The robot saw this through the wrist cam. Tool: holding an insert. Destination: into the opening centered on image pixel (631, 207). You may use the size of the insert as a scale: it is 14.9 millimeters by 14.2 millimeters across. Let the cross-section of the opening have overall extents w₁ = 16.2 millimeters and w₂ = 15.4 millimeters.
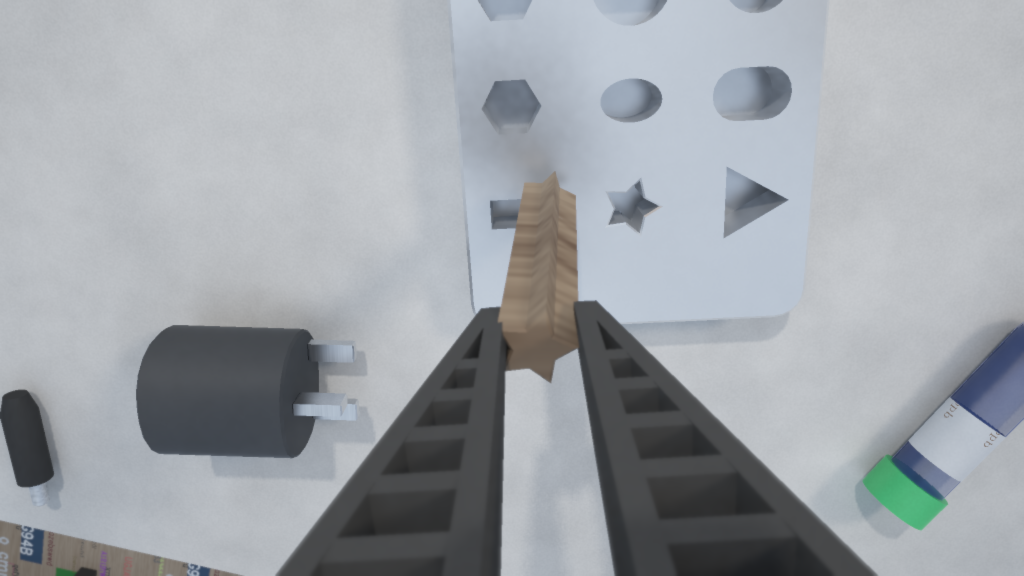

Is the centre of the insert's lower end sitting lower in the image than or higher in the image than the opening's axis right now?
higher
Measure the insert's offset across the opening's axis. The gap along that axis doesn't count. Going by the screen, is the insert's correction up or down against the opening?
The correction is down on the screen.
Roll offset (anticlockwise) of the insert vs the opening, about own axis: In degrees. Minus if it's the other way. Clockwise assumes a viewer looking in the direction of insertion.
1
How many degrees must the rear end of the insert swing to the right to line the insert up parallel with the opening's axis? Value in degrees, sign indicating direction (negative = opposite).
4
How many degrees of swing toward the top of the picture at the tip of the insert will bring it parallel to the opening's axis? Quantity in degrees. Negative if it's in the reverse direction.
-7
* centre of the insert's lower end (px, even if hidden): (548, 196)
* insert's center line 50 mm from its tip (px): (541, 270)
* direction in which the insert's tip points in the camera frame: [0.07, -0.44, 0.89]
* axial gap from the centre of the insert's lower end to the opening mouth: 11 mm
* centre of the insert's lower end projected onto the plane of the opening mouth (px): (546, 188)
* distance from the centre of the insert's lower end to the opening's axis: 26 mm
